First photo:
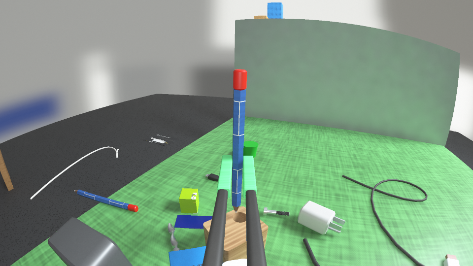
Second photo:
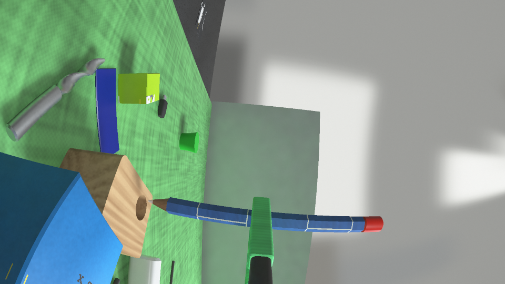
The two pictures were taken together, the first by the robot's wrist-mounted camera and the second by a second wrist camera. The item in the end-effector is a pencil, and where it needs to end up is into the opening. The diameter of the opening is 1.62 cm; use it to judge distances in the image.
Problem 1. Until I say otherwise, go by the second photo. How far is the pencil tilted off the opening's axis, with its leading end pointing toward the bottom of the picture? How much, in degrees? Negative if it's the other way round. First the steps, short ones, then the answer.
Leading end at (148, 200)
50 mm back along its center line: (230, 215)
If it were straight, that would be at (231, 210)
The difference has a component of 5.5 px toward the bottom of the picture
At about 1.76 px/mm, that's 5.5 / 1.76 = 3.1 mm
Its rear end leans asin(3.1 / 50) = 4° that way, so its leading end points toward the top of the picture
So: -4
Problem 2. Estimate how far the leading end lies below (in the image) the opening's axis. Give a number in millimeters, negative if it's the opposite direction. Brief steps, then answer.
Leading end at (148, 200), opening at (141, 207)
Gap along the axis ≈ 4.7 mm
Pushed straight in, it lands at (141, 199)
Its miss has a component of 7.9 px toward the top of the picture
Scale that way ≈ 1.63 px/mm
Offset = 7.9 / 1.63 = 4.8 mm
So: -4.8
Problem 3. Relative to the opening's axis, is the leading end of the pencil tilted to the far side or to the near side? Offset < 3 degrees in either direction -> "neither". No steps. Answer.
Far side
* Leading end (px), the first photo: (235, 212)
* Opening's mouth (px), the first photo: (240, 217)
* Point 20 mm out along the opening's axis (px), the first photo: (240, 203)
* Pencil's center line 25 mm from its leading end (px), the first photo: (236, 195)
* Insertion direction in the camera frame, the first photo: [-0.02, 0.94, 0.33]
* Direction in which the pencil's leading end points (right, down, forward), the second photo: [-0.99, -0.11, 0.03]
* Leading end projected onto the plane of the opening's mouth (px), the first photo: (235, 215)
